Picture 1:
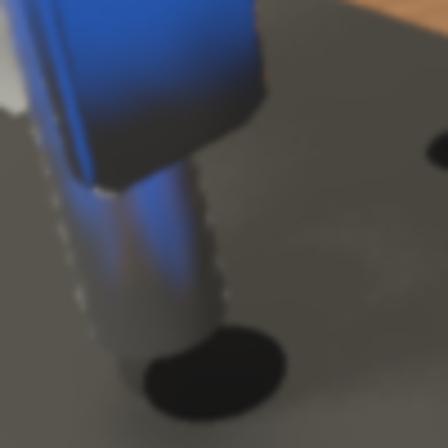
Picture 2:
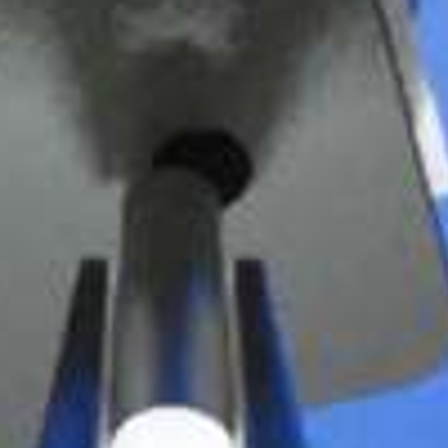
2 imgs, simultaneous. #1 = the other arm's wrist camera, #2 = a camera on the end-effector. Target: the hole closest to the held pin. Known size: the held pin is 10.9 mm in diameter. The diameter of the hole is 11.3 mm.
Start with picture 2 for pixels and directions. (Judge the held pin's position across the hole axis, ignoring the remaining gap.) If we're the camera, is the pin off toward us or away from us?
away from us
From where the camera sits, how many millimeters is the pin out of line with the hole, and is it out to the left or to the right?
3.6 mm, to the left
